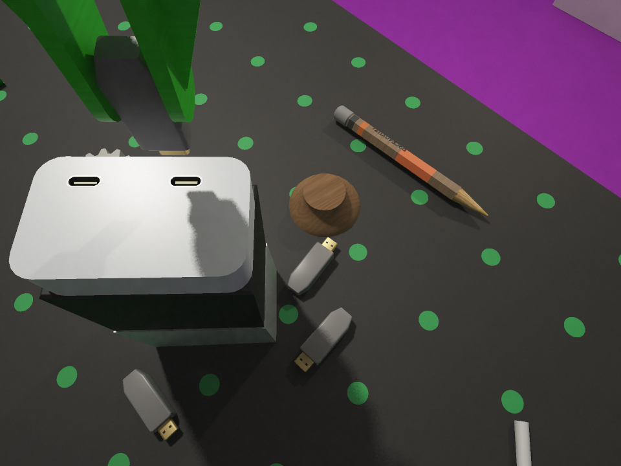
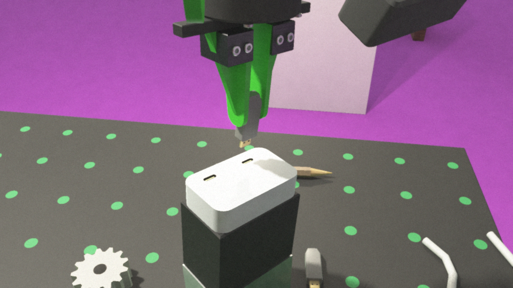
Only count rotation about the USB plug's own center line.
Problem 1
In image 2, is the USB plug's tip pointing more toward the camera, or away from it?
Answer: Away

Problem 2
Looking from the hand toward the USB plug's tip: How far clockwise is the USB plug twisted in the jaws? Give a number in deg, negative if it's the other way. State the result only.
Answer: 0

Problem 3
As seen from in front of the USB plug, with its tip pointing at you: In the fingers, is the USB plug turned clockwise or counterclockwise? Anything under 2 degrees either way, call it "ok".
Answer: ok

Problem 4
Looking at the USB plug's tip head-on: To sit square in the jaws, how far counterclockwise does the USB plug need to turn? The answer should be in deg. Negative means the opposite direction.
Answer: 0
